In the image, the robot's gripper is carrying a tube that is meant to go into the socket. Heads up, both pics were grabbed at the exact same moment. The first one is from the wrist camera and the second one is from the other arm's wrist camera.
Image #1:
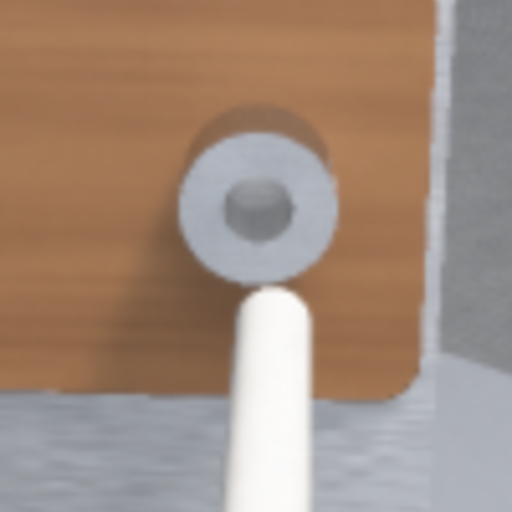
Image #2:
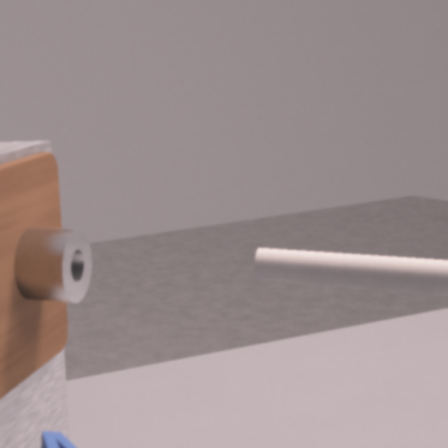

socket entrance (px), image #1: (258, 209)
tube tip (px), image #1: (273, 323)
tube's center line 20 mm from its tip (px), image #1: (268, 417)
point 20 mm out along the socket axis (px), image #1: (258, 271)
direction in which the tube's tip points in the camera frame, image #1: [0.03, -0.22, 0.97]
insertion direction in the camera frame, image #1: [0.01, -0.20, 0.98]
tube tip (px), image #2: (258, 264)
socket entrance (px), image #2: (77, 266)
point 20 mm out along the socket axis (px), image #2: (161, 270)
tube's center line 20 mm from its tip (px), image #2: (364, 272)
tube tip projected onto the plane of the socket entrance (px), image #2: (78, 255)
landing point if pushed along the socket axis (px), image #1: (269, 189)

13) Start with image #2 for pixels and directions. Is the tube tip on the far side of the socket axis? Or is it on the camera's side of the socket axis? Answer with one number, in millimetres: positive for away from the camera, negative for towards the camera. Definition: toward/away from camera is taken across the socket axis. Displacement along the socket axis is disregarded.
1

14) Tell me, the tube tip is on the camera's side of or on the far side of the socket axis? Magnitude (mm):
1 mm to the far side

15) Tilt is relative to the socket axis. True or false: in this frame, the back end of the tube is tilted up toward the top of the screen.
False

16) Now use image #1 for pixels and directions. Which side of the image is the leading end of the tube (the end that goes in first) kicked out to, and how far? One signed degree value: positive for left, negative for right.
-2°

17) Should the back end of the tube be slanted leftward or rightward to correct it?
It should be slanted rightward.
